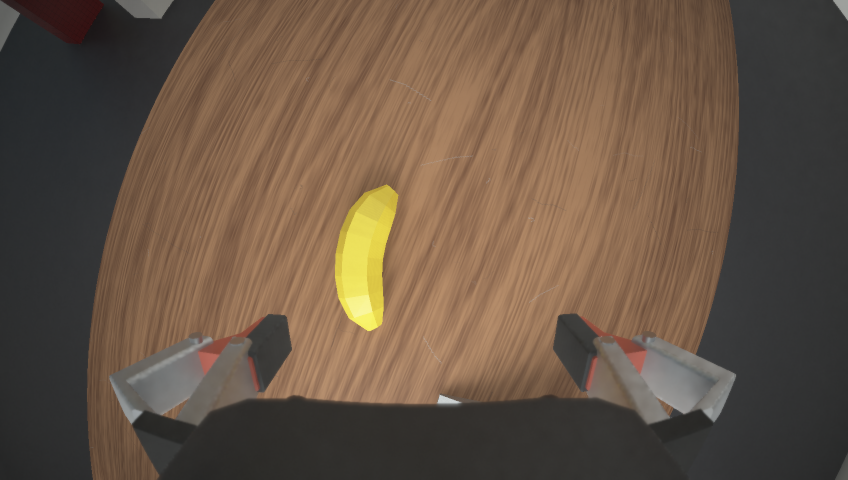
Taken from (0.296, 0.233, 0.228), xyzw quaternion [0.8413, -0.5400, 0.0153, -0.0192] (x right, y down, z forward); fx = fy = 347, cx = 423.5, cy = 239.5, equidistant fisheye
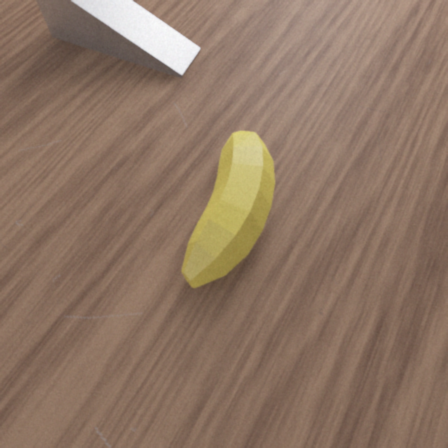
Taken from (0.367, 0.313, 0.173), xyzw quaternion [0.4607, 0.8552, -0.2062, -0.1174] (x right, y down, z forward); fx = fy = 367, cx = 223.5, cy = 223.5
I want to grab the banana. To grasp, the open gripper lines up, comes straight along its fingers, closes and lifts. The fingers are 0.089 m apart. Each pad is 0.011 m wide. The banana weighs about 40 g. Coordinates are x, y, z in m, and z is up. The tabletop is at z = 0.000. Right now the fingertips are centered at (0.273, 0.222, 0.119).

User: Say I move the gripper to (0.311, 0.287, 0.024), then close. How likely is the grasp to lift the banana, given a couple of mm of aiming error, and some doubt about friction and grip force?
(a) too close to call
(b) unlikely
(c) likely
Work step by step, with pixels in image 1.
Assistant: Open fingertips: (283, 199) and (424, 196)
Their height above the table: 0.024 m
Way in: clear.
The fingers overlap it by 0.001 m from their tips.
They meet a corner or a slope.
That's too steep for friction to hold.
Answer: b

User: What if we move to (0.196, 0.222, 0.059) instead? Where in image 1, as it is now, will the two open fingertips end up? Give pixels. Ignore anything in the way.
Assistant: (285, 427) and (445, 436)

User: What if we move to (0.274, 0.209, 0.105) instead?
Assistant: (334, 339) and (569, 335)

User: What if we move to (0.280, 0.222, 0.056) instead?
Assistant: (340, 294) and (515, 294)

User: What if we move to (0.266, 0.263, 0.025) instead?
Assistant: (285, 281) and (429, 283)

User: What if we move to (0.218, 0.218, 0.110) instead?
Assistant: (267, 445) and (488, 456)

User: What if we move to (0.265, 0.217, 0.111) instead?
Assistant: (302, 352) and (548, 351)

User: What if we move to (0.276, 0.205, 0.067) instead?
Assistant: (363, 320) and (546, 317)

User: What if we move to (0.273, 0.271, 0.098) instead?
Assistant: (214, 267) and (422, 271)
